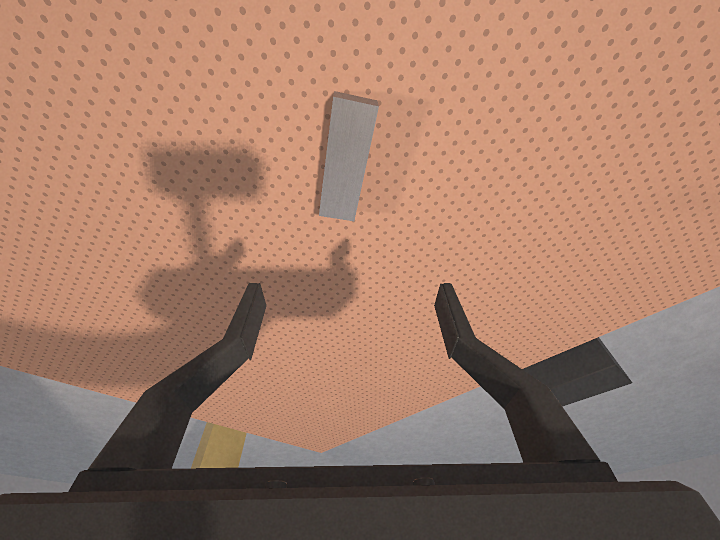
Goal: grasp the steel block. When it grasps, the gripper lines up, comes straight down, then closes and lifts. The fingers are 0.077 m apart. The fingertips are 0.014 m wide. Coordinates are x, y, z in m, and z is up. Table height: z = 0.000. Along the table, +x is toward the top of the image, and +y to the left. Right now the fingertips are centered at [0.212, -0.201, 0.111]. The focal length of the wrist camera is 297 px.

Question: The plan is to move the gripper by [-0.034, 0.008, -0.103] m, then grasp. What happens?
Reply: The fingers miss it, and close on air.

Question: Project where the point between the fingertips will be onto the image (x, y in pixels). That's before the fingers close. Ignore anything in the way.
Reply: [342, 227]
